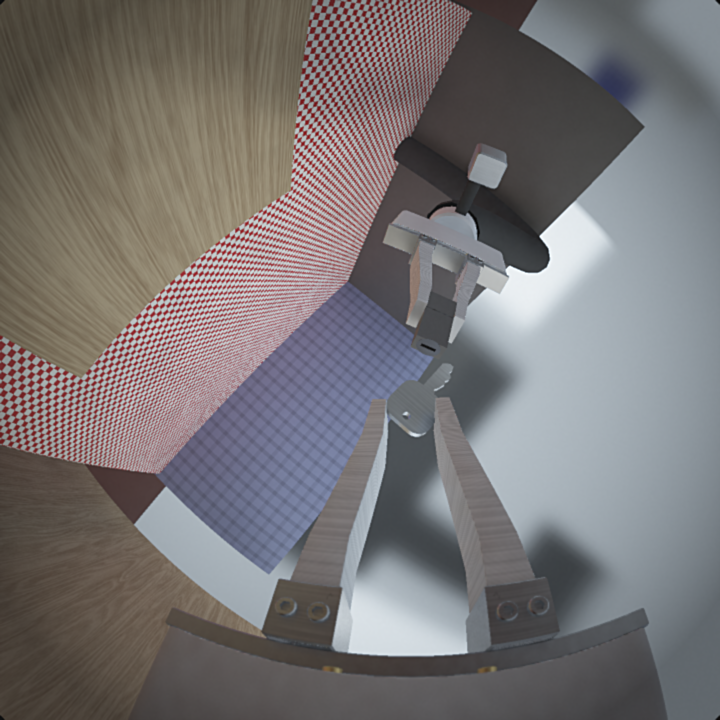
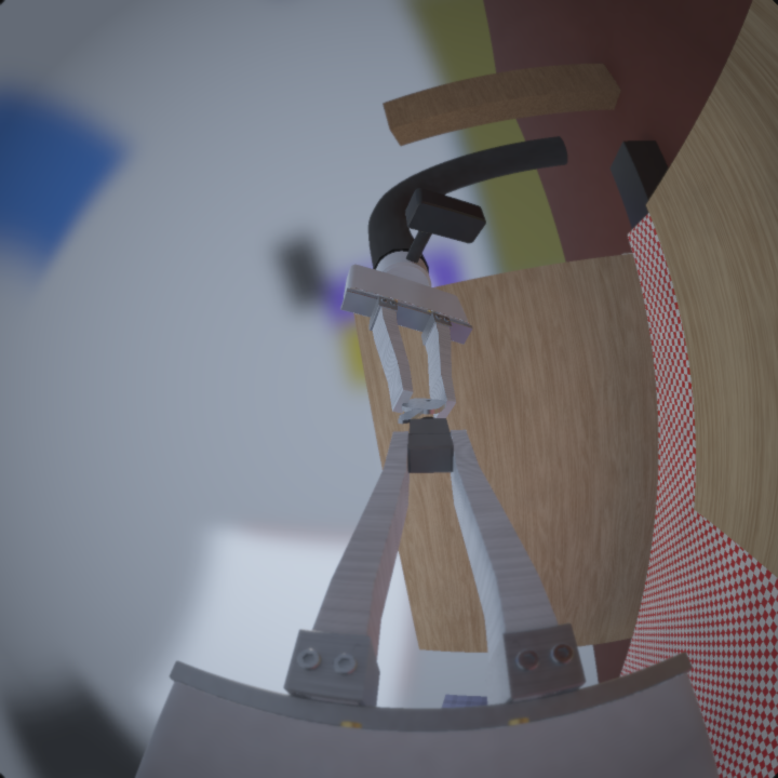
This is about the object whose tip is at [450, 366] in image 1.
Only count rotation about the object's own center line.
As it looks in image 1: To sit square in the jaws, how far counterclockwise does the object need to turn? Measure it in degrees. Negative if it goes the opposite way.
21
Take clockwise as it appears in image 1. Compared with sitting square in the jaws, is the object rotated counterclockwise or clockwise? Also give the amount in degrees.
21 degrees clockwise
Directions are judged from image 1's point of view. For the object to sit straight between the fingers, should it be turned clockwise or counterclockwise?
counterclockwise
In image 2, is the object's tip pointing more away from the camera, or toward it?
toward
